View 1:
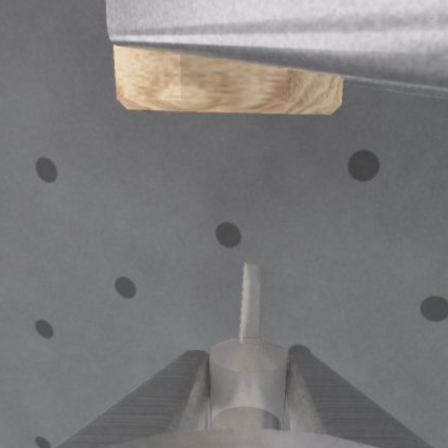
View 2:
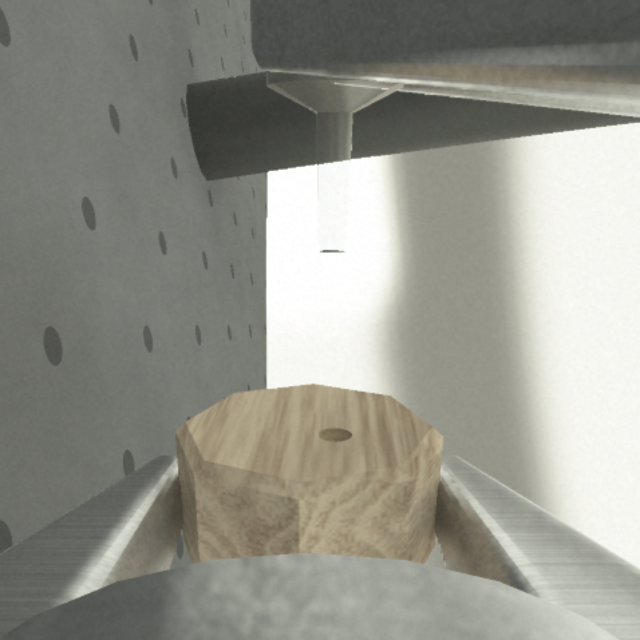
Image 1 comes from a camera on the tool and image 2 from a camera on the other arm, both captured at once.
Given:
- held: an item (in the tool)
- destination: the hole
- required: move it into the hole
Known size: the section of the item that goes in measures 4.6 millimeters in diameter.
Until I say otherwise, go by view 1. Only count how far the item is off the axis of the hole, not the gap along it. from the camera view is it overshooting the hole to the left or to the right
to the right
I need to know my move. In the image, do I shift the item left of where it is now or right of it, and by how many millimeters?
Left of it, 2.9 mm
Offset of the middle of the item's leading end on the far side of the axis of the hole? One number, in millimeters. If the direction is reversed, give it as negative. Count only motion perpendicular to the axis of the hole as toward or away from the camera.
-0.2
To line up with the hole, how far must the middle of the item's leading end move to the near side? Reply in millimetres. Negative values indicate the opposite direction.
-0.2
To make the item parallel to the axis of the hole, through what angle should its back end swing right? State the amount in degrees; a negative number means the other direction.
1
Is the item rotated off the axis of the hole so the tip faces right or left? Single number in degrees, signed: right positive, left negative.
1
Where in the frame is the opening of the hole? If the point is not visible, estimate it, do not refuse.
[240, 112]
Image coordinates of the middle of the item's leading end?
[253, 262]
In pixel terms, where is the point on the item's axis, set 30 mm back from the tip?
[247, 395]
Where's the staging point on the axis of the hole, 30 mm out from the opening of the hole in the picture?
[238, 272]
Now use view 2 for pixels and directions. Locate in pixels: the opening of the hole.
[335, 434]
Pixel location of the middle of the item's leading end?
[332, 251]
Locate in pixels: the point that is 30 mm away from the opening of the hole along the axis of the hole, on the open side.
[338, 232]
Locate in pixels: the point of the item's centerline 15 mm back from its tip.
[334, 130]
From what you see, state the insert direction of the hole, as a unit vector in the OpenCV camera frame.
[0.00, 0.93, 0.36]
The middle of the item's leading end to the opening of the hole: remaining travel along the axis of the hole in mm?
27.8 mm
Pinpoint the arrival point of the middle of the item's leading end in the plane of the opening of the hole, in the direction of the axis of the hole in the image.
[329, 442]
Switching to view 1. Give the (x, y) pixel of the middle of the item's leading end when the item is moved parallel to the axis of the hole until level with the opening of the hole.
[256, 112]
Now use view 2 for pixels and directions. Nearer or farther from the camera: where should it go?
farther
